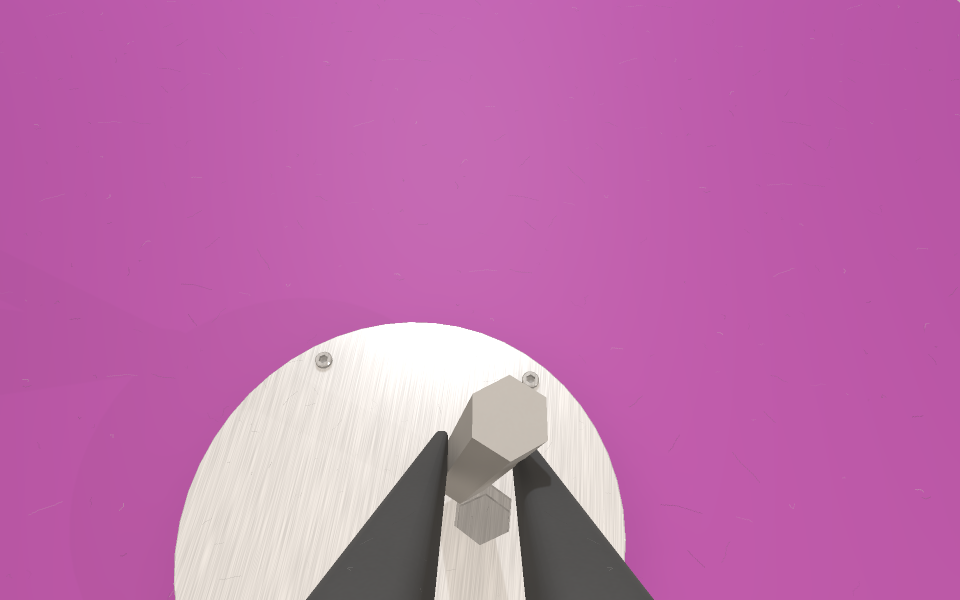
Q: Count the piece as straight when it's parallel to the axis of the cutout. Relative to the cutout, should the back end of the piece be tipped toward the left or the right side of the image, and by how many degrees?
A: Toward the left side, 9 degrees

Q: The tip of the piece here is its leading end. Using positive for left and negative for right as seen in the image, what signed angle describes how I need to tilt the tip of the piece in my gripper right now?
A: -9°

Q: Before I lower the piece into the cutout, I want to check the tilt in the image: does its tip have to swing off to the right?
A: Yes

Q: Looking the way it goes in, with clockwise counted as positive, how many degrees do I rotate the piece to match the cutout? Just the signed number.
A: +6

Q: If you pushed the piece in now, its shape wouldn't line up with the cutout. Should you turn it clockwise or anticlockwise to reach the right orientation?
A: Turn it clockwise.

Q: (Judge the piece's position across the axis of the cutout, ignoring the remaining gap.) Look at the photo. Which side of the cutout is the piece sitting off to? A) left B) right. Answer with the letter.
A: A

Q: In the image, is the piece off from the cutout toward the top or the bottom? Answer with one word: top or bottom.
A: top

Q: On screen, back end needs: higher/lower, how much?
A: Higher, 7°
